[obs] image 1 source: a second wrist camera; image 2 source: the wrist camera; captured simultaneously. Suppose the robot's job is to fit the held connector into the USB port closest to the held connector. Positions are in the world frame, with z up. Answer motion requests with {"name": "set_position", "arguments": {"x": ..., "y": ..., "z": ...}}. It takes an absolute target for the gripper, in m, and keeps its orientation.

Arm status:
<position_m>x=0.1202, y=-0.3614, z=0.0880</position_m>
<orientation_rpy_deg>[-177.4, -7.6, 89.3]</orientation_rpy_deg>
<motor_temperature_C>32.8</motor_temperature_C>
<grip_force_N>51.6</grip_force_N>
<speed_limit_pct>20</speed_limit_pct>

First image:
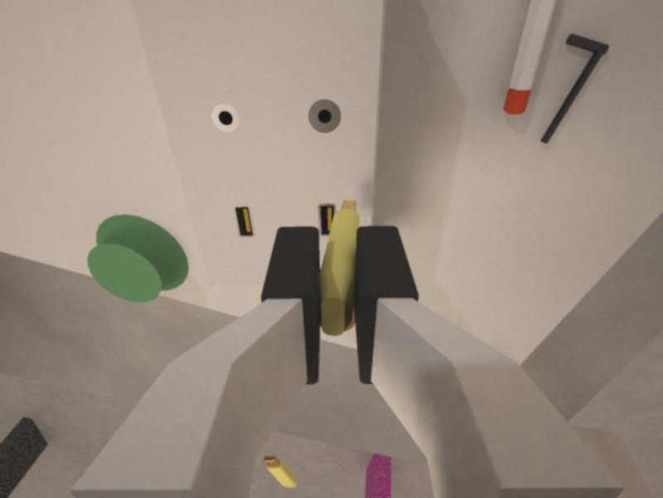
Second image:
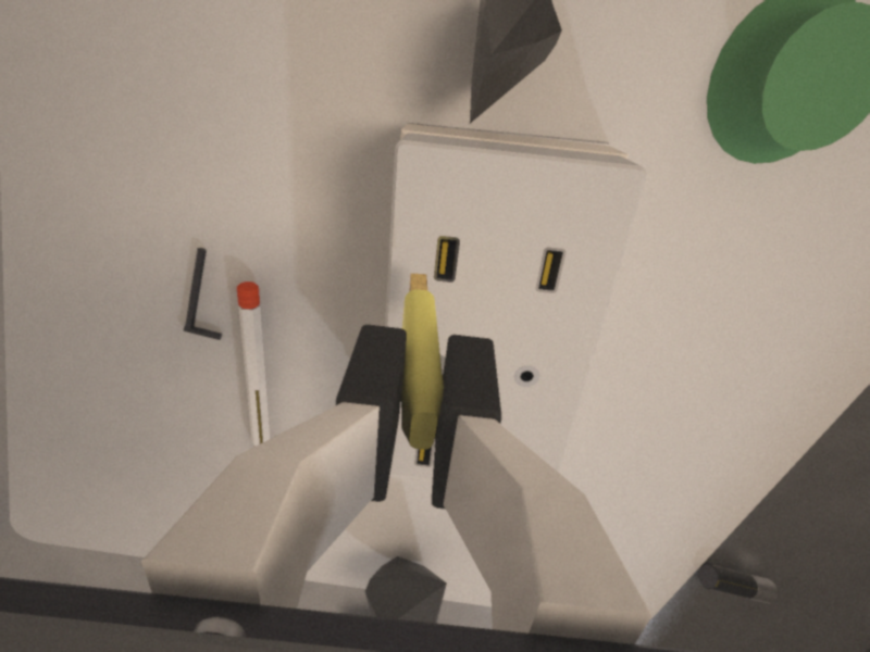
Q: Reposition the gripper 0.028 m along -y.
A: {"name": "set_position", "arguments": {"x": 0.1202, "y": -0.3894, "z": 0.0880}}

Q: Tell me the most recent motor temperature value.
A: 32.8 C
